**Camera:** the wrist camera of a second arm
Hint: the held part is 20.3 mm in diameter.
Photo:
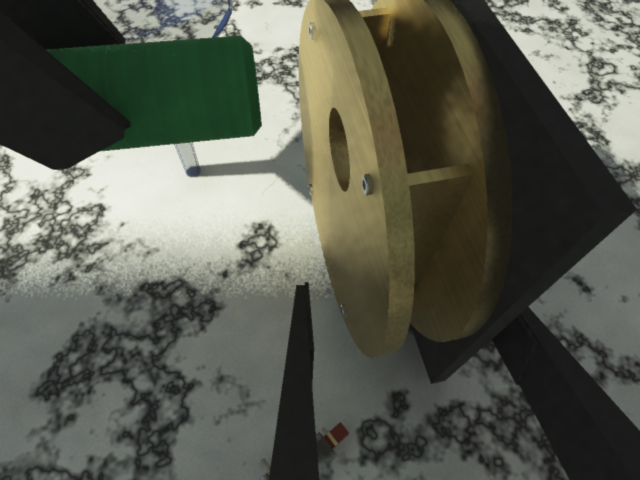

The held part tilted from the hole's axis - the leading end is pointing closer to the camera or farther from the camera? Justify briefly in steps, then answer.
If it were straight, the held part would be seen about 87° from end-on
It's seen about 89° from end-on
Its rear end leans 89 - 87 = 2° farther from the camera, so its leading end points closer to the camera
=> closer
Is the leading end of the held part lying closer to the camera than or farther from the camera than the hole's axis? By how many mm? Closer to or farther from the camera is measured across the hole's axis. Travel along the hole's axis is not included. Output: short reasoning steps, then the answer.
Leading end at (257, 86), hole at (338, 150)
Gap along the axis ≈ 19.5 mm
Pushed straight in, it lands at (345, 74)
Its miss has a component of 15.9 px closer to the camera
Scale that way ≈ 0.93 px/mm
Offset = 15.9 / 0.93 = 17.1 mm
=> 17.1 mm closer
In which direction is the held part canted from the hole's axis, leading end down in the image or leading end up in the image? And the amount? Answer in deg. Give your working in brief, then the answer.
Leading end at (257, 86)
30 mm back along its center line: (110, 99)
If it were straight, that would be at (111, 106)
The difference has a component of 7.4 px up in the image
At about 5.21 px/mm, that's 7.4 / 5.21 = 1.4 mm
Its rear end leans asin(1.4 / 30) = 3° that way, so its leading end points down in the image
=> 3° down
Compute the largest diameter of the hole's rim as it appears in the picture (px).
85
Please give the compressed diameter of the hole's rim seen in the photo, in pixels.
18
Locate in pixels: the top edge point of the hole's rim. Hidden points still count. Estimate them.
(333, 107)
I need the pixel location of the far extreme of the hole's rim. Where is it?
(330, 148)
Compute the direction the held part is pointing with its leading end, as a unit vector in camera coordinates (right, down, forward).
[0.99, -0.13, 0.11]
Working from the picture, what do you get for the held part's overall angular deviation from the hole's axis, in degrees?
3
